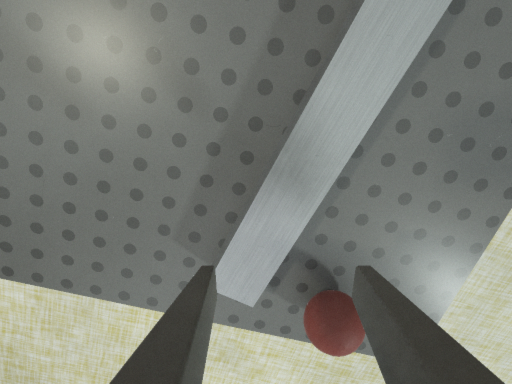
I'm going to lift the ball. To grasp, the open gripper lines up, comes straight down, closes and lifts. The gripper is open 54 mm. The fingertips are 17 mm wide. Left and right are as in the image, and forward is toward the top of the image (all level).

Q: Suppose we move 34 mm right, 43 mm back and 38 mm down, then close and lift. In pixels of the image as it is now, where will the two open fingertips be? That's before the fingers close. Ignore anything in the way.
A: [288, 299] and [383, 299]

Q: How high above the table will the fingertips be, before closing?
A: 23 mm

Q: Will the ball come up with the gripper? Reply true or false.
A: false

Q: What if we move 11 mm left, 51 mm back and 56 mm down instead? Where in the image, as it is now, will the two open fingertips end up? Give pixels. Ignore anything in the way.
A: [215, 290] and [299, 290]

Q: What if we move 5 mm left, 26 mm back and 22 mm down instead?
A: [215, 296] and [323, 296]

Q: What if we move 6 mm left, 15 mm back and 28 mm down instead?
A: [214, 269] and [321, 268]
